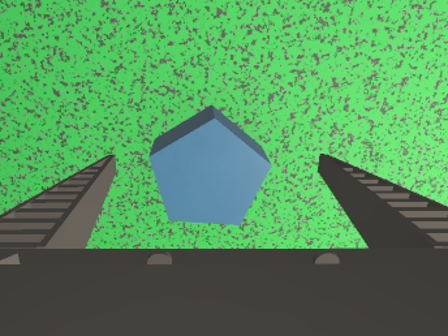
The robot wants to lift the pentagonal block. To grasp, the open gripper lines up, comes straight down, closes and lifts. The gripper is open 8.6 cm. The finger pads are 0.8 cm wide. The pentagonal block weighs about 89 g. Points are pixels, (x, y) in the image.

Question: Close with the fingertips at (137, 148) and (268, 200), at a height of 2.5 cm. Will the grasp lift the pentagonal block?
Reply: Yes.
